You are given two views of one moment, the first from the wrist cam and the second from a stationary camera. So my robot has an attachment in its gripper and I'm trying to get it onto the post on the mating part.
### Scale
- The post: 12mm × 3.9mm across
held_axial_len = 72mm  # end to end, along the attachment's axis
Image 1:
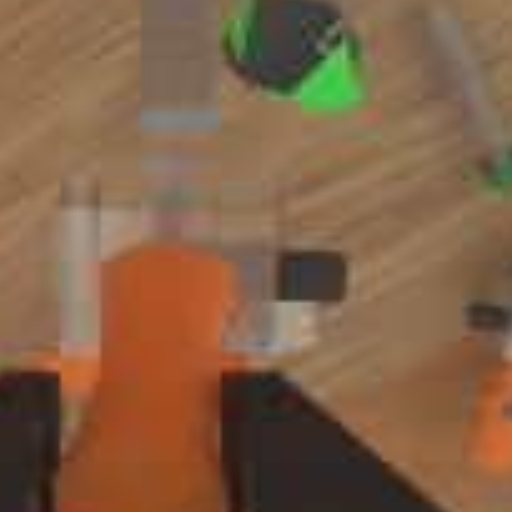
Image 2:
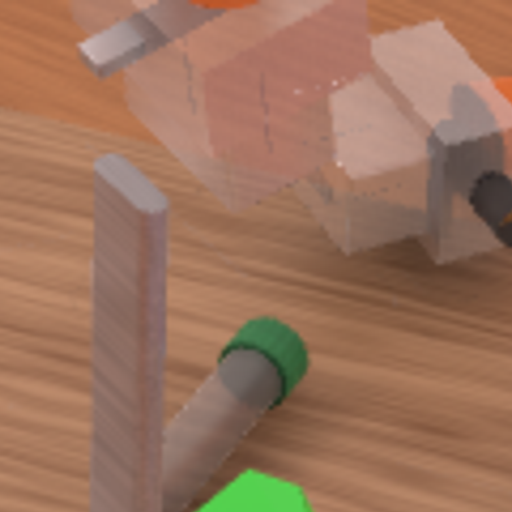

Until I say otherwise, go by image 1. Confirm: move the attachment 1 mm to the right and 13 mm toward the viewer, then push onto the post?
Not yet. Tilt the attachment's back end 3.7 deg to the right and 10.8 deg away from the viewer, pivoting on its leading end. Then make that move, and guide it straight on.
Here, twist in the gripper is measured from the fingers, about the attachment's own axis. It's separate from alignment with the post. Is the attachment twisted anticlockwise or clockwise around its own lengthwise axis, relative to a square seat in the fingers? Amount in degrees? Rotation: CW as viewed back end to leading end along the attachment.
0.4 deg clockwise
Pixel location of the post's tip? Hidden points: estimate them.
[179, 120]
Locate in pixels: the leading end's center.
[175, 204]
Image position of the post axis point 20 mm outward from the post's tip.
[183, 198]
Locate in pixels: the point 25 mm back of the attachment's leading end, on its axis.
[166, 282]
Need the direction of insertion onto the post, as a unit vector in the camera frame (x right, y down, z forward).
[0.00, -0.69, 0.72]
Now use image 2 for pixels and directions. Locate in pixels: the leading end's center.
[231, 131]
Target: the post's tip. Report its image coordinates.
[131, 183]
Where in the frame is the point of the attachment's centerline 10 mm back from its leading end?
[223, 67]
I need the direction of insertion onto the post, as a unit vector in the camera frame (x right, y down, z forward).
[0.01, 0.70, 0.72]
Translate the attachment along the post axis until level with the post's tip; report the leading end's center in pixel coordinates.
[230, 147]
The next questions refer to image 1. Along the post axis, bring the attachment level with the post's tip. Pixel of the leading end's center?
[175, 196]
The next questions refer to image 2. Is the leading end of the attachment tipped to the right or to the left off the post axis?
right
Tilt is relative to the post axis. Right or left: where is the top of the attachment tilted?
left
